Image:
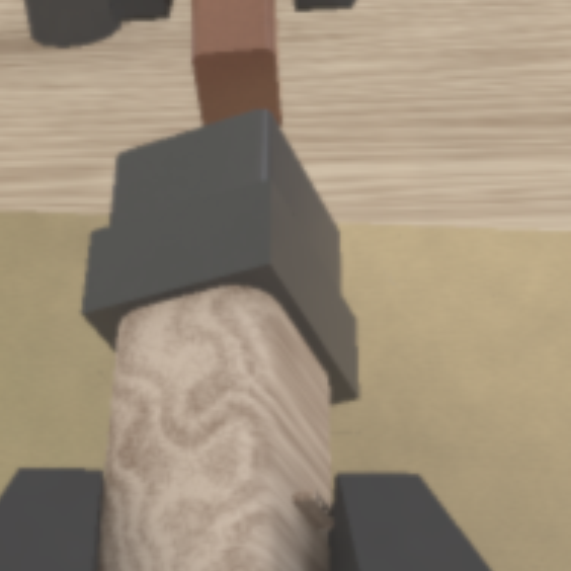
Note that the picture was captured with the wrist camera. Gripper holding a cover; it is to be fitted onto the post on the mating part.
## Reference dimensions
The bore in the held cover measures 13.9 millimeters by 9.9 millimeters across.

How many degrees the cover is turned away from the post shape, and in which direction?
19° counterclockwise
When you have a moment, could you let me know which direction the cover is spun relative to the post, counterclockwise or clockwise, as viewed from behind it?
Counterclockwise
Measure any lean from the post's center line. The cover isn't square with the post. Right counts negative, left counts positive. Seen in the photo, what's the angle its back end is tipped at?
2°
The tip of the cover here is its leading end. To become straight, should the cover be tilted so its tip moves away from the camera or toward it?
It should be tilted so its tip moves toward the camera.
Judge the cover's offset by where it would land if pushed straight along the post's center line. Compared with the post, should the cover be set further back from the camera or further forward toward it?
Further forward
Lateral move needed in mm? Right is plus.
1.0 mm
